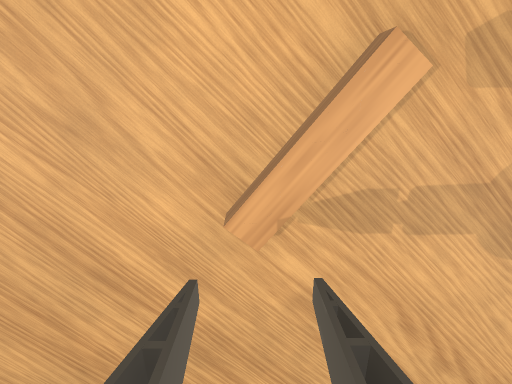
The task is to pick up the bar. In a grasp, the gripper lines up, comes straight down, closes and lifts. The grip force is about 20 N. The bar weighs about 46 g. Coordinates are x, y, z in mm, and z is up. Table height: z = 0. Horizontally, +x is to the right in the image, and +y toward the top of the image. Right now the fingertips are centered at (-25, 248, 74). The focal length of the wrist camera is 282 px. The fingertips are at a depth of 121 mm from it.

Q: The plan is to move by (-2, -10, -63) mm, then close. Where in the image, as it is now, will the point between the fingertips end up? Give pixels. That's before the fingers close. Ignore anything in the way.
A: (252, 238)

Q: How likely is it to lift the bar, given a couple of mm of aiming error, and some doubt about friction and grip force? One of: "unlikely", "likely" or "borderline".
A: unlikely

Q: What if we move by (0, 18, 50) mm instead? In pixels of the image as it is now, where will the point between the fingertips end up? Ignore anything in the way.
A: (257, 370)

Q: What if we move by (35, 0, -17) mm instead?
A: (327, 265)

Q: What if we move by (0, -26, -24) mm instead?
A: (255, 299)

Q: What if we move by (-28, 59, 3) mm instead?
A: (174, 156)

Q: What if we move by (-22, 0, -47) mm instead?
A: (216, 236)

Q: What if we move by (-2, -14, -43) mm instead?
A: (252, 261)

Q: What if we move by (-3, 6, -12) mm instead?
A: (249, 263)

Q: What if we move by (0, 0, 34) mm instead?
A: (256, 361)
